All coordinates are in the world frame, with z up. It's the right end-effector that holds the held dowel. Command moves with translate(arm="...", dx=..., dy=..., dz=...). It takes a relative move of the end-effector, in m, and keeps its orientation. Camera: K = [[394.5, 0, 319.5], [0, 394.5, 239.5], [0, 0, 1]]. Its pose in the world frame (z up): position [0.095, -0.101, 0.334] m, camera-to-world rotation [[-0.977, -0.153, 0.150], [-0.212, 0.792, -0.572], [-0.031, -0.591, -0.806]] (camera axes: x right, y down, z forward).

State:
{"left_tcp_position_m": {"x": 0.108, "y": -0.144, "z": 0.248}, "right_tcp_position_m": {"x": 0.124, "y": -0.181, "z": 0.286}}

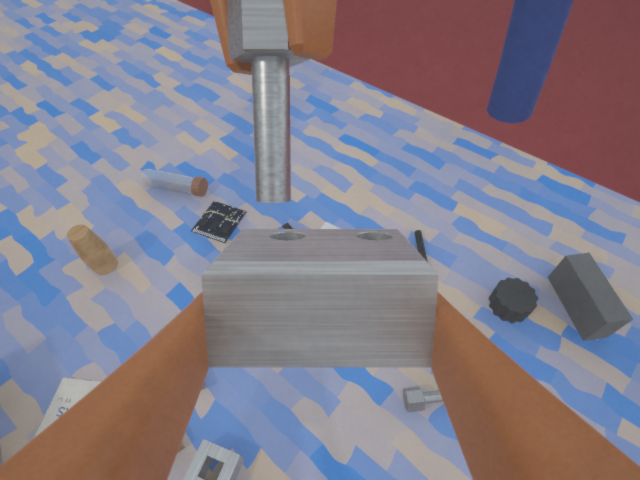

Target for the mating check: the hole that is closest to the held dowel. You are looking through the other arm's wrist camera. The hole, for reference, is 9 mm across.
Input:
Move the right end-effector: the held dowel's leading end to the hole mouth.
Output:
translate(arm="right", dx=-0.004, dy=0.004, dz=-0.009)
